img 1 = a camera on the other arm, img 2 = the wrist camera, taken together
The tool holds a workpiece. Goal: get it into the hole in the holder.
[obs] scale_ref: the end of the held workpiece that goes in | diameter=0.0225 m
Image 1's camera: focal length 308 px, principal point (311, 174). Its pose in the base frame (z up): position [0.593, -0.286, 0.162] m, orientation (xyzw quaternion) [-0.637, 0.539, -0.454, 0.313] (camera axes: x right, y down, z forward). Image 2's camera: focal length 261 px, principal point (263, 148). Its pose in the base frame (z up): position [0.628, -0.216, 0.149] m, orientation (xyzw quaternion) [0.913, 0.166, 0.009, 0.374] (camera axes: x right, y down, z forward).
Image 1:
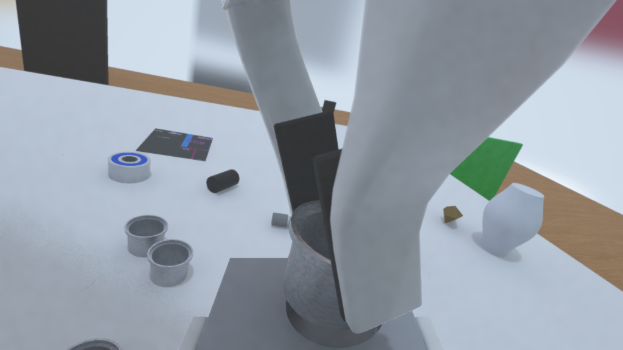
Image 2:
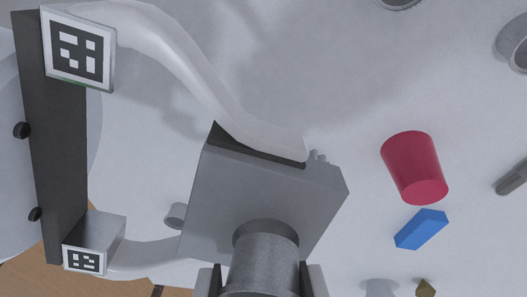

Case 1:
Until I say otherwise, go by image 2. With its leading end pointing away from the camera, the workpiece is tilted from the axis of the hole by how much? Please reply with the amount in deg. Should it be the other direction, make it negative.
-13
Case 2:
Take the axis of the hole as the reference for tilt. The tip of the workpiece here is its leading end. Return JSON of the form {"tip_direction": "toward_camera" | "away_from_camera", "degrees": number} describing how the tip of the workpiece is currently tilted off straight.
{"tip_direction": "toward_camera", "degrees": 13}
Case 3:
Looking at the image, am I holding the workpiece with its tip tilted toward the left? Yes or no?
No
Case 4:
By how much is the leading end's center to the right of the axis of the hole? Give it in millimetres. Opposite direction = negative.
0.5
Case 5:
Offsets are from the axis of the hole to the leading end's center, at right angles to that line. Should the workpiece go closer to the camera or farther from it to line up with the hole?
Farther
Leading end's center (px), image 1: (326, 290)
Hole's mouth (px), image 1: (334, 303)
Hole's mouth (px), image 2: (265, 242)
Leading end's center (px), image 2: (266, 248)
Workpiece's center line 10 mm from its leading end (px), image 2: (263, 277)
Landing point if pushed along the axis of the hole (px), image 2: (267, 238)
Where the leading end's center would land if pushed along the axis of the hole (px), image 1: (326, 303)
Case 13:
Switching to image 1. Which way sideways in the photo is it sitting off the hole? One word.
left
